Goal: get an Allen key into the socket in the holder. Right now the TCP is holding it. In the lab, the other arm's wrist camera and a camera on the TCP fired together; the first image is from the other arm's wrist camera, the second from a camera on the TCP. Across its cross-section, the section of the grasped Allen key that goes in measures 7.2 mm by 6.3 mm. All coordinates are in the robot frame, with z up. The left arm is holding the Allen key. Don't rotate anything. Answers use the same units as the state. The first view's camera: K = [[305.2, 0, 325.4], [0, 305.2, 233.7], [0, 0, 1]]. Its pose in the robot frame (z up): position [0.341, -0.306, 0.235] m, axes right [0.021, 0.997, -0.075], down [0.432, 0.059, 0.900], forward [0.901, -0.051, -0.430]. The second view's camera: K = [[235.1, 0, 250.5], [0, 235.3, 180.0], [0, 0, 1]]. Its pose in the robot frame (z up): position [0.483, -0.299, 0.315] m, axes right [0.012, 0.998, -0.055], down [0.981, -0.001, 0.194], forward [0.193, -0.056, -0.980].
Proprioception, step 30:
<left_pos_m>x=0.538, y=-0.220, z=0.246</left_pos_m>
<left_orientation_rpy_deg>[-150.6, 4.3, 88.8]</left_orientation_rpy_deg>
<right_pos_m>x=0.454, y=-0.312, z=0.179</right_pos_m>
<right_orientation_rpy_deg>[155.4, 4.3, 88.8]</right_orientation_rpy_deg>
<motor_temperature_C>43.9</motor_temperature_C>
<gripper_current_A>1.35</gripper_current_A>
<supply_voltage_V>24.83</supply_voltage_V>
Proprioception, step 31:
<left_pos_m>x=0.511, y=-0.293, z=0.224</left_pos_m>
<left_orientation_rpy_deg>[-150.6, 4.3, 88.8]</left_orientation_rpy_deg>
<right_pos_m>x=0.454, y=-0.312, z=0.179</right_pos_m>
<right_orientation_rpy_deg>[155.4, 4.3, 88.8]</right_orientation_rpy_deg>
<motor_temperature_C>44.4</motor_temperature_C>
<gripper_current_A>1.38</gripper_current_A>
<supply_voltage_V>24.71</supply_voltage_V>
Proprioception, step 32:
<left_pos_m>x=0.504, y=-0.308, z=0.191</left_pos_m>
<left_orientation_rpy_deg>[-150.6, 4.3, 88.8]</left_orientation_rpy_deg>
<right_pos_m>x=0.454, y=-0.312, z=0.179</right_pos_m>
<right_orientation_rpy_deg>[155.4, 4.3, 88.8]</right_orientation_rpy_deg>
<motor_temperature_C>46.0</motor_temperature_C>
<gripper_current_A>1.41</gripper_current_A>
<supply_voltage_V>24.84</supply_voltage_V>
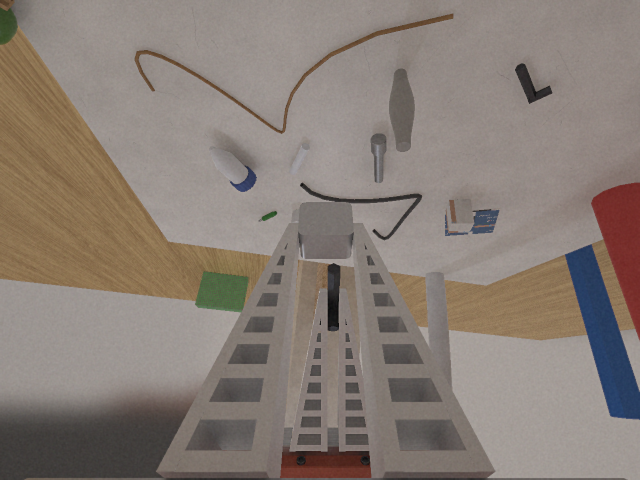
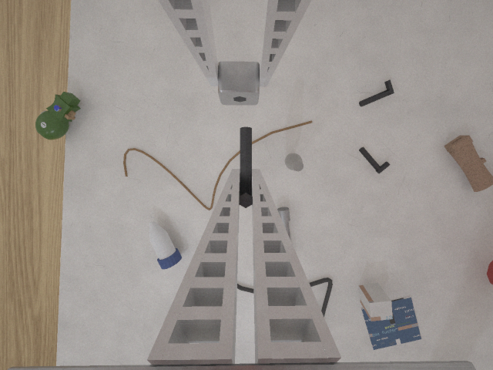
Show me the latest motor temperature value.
46.0 C
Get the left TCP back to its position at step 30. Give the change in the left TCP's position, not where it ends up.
x=0.034, y=0.088, z=0.055
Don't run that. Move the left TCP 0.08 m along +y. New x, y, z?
x=0.504, y=-0.228, z=0.191
